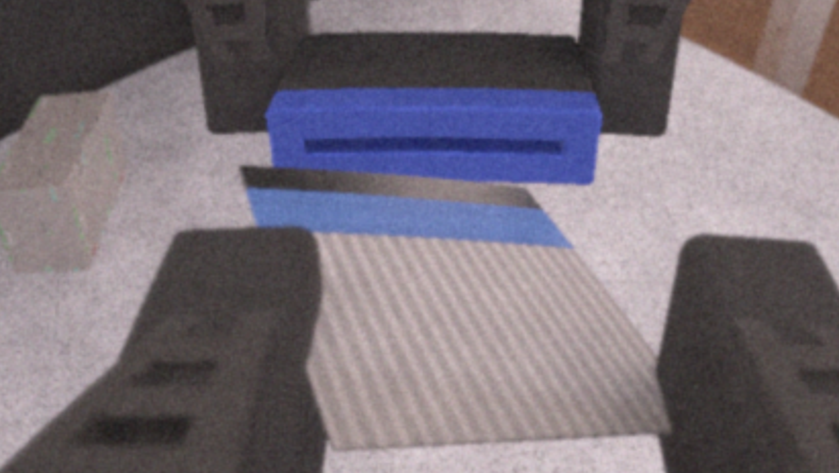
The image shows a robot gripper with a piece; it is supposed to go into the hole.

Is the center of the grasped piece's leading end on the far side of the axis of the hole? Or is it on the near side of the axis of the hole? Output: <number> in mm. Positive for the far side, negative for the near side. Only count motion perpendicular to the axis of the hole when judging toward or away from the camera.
-5.4
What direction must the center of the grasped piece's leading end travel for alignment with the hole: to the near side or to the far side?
Far side
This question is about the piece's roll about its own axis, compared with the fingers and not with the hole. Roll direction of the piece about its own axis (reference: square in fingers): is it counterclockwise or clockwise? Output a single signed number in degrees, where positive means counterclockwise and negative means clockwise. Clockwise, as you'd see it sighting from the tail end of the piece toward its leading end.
-17
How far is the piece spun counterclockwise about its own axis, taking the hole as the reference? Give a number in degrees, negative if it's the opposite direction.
-16
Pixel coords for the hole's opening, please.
(433, 146)
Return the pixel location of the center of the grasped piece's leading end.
(391, 177)
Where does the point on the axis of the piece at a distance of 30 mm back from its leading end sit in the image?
(538, 423)
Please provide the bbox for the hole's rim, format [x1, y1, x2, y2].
[303, 140, 564, 156]
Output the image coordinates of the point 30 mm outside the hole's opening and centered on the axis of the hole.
(423, 327)
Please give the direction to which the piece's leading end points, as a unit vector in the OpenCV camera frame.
[-0.35, -0.71, 0.61]
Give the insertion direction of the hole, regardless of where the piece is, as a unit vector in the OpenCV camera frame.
[-0.01, -0.73, 0.68]
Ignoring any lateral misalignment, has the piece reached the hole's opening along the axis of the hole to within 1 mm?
No
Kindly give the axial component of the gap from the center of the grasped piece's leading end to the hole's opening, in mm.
16.9 mm
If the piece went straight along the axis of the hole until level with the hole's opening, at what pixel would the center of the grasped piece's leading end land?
(402, 96)
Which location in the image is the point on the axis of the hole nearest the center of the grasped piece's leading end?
(428, 233)
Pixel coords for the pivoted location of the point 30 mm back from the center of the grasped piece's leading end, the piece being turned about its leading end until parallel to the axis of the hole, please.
(359, 437)
